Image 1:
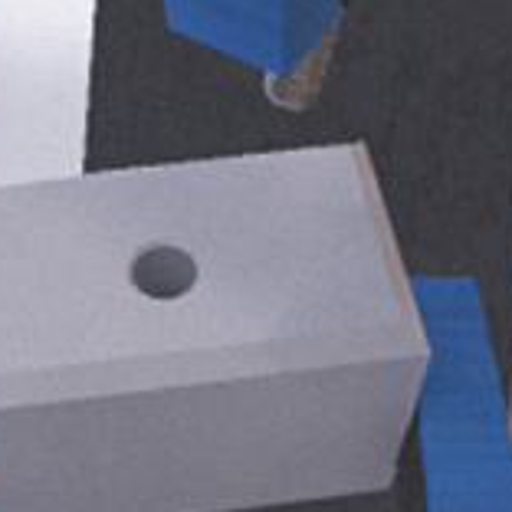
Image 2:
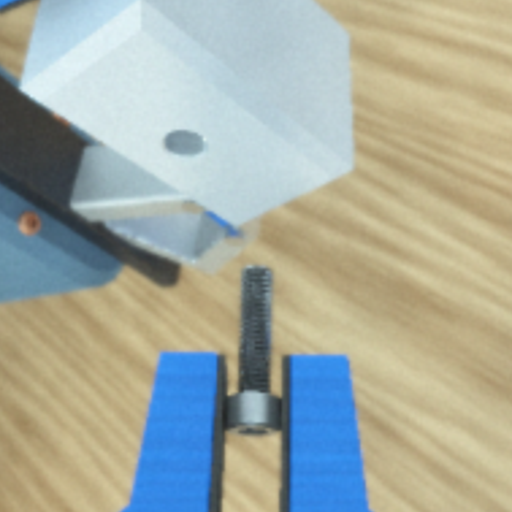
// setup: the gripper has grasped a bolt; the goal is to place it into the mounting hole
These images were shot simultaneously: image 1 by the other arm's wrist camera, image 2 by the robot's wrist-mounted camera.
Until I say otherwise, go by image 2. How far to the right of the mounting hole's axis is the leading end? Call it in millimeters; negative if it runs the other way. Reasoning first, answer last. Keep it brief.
Leading end at (257, 270), mounting hole at (184, 145)
Gap along the axis ≈ 18.3 mm
Pushed straight in, it lands at (260, 172)
Its miss has a component of 77.7 px to the right
Scale that way ≈ 6.38 px/mm
Offset = 77.7 / 6.38 = 12.2 mm
Answer: 12.2
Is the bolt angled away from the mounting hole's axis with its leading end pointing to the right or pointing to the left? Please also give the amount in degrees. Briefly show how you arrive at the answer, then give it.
Leading end at (257, 270)
20 mm back along its center line: (253, 402)
If it were straight, that would be at (253, 396)
The difference has a component of 1.7 px to the right
At about 7.23 px/mm, that's 1.7 / 7.23 = 0.2 mm
Its tail end leans asin(0.2 / 20) = 1° that way, so its leading end points to the left
Answer: left, 1 deg
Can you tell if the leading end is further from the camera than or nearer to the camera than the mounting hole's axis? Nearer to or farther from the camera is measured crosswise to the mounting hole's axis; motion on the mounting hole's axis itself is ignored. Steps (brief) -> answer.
Image 2: leading end at (257, 270), mounting hole at (184, 145)
Image 1: leading end at (292, 89), mounting hole at (164, 269)
Let g be the gap along the axis, d the offset away from image 2's camera, and s the offset to the right in image 2
s ≈ 12.2 mm
In image 2 it looks 17.2 mm out along the axis: 0.78 g + 0.63 d - 0.04 s = 17.2
In image 1 it looks 14.7 mm out along the axis: 0.57 g - 0.56 d + 0.6 s = 14.7
Solving: g = 18.3 mm, d = 5.4 mm
Answer: further
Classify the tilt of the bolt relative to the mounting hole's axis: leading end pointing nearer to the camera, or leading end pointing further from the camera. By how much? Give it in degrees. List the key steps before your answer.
If it were straight, the bolt would be seen about 59° from end-on
It's seen about 67° from end-on
Its tail end leans 67 - 59 = 8° further from the camera, so its leading end points nearer to the camera
Answer: nearer, 8 deg
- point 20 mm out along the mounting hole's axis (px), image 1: (153, 130)
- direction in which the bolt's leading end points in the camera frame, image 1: [-0.09, 0.58, 0.81]
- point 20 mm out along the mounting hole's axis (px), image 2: (174, 256)
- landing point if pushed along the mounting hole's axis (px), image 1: (282, 216)
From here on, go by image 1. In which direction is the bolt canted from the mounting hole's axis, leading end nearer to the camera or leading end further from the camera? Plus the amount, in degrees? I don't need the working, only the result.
further, 4 deg
